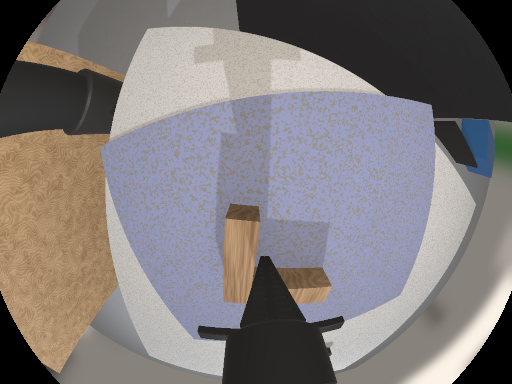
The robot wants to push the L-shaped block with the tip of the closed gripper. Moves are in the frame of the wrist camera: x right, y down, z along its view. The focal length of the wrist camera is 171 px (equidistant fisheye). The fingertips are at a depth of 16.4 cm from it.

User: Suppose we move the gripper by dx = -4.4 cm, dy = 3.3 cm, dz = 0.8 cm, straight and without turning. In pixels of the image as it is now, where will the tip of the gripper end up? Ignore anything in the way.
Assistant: (224, 280)

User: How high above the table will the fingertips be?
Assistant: 1.4 cm

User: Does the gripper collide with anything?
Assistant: Yes.

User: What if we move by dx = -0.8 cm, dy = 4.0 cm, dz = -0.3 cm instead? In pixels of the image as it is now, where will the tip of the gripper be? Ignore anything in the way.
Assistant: (256, 291)

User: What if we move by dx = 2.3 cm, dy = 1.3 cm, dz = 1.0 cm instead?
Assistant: (285, 264)
